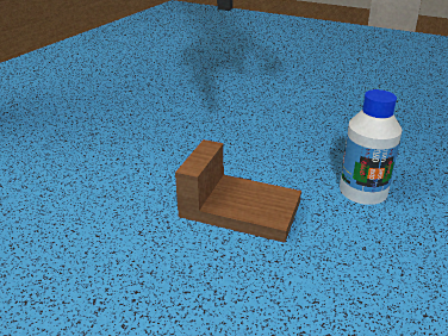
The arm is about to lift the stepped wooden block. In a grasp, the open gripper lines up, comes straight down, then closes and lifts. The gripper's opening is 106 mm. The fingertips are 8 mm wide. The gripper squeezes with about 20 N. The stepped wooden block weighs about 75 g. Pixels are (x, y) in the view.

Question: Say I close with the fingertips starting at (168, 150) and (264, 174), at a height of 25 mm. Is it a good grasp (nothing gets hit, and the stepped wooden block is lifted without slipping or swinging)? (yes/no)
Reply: yes
